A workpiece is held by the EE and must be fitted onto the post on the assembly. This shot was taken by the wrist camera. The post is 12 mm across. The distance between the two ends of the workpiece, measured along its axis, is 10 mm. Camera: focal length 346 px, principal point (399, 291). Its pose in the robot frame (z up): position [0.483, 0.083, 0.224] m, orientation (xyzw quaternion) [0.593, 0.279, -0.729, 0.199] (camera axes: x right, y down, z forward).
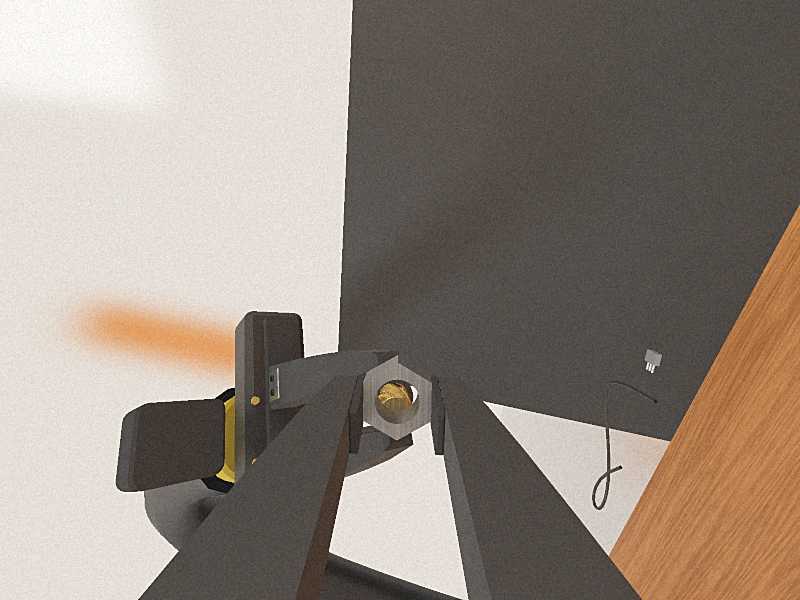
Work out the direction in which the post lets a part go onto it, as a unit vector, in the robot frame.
[-0.70, -0.69, 0.19]

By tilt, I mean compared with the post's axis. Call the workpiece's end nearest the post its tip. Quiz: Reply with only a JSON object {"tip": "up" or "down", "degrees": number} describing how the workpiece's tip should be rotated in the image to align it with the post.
{"tip": "down", "degrees": 6.5}

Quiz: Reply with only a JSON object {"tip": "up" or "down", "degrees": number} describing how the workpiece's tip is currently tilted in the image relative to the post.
{"tip": "up", "degrees": 6.5}

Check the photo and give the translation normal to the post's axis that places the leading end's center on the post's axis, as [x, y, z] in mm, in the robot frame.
[5.9, -6.2, -1.3]

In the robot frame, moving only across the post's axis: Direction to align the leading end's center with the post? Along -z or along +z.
-z

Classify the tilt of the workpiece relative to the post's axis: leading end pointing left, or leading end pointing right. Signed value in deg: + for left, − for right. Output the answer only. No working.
-3.2

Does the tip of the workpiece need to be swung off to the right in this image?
No.

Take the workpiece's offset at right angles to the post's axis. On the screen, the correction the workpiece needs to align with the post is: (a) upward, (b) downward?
(b) downward

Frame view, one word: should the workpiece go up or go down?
down

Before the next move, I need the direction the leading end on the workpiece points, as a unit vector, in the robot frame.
[-0.78, -0.61, 0.15]
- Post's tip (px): (396, 414)
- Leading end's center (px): (397, 389)
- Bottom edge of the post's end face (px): (396, 432)
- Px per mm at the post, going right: 3.1
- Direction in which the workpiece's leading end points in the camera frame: [0.00, -0.04, 1.00]
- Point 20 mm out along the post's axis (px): (399, 436)
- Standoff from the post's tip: 4 mm
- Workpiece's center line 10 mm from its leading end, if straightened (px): (399, 397)
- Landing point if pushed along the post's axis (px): (396, 387)
